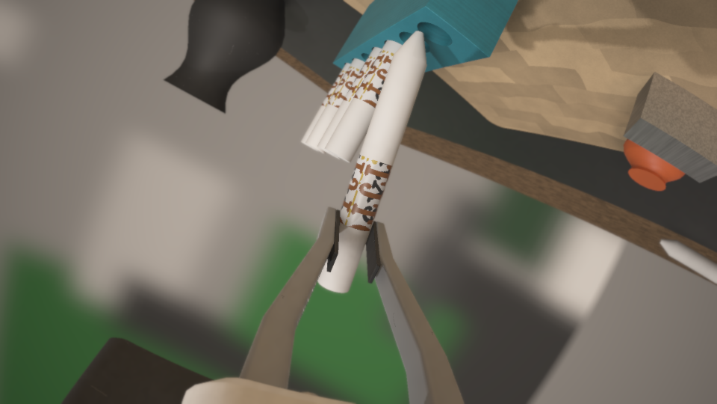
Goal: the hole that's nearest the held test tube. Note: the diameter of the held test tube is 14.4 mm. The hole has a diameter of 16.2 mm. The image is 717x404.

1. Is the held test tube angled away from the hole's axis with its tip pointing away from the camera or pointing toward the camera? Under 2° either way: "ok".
toward
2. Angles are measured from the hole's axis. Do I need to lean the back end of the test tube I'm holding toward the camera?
Yes.
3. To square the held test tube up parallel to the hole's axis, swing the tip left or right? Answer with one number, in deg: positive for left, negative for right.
-11
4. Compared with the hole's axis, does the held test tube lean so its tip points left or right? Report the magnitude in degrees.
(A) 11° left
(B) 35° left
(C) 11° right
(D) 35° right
A
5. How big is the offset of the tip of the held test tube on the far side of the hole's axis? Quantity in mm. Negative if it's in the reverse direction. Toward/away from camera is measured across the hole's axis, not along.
+1.2
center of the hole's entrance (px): (434, 34)
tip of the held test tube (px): (419, 32)
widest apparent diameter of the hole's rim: 39 px
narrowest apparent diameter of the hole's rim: 16 px
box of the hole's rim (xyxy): [417, 22, 452, 45]
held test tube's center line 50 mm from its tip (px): (381, 144)
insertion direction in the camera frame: [0.49, -0.87, -0.03]
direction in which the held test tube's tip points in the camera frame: [0.32, -0.94, -0.15]
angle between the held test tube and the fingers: 72°
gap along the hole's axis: 2.3 mm
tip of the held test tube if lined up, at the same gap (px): (432, 38)
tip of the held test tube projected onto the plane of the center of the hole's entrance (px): (422, 28)
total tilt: 12°
